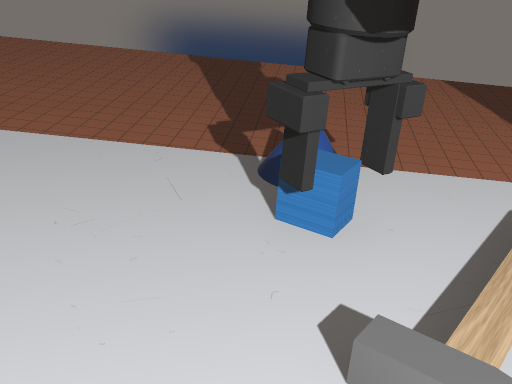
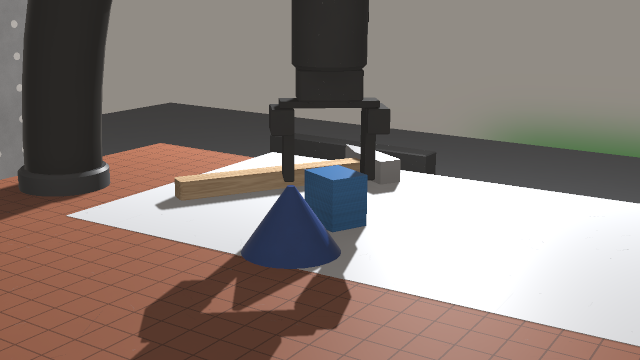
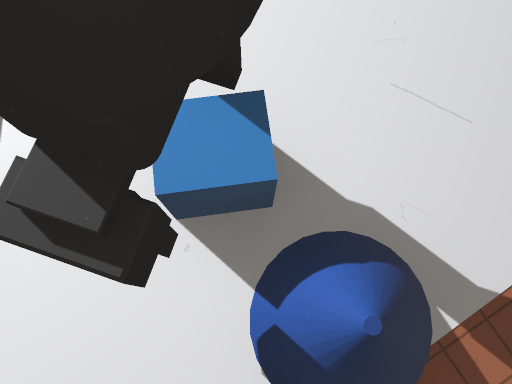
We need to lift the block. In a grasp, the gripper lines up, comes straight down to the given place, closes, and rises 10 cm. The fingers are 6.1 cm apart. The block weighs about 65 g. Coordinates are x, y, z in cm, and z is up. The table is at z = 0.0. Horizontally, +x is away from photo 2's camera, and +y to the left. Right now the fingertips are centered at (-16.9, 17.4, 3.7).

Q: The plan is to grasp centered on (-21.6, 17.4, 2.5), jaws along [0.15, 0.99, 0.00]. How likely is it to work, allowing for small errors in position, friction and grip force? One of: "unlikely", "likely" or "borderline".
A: unlikely
